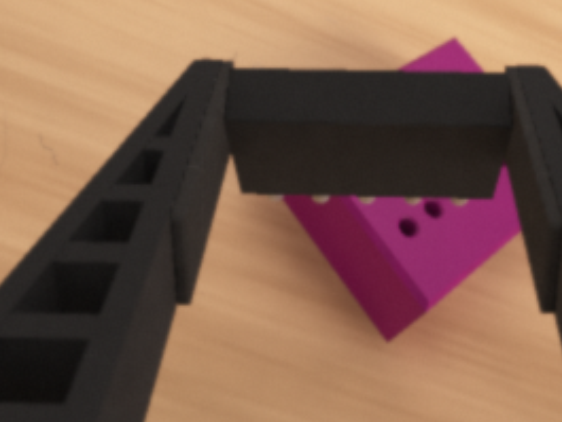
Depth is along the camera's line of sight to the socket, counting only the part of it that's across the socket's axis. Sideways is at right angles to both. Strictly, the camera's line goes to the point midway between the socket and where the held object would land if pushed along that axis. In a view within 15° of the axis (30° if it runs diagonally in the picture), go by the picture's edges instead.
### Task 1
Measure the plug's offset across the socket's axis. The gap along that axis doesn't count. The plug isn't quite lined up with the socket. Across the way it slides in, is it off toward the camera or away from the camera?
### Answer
toward

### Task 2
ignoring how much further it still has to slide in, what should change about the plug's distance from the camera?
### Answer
make it farther

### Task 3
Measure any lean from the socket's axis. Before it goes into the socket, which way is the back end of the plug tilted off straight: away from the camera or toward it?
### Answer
The back end is tilted 21.2° toward the camera.

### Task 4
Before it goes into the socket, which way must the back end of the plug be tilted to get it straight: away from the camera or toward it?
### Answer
The back end must be tilted 21.2° away from the camera.

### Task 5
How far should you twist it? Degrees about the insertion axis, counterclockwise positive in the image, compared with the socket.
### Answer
+42.3

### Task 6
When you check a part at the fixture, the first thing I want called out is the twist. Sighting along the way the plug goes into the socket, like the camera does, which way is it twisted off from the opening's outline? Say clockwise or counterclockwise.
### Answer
clockwise

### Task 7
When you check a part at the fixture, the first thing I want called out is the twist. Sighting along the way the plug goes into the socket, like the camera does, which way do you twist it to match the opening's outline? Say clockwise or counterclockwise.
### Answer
counterclockwise
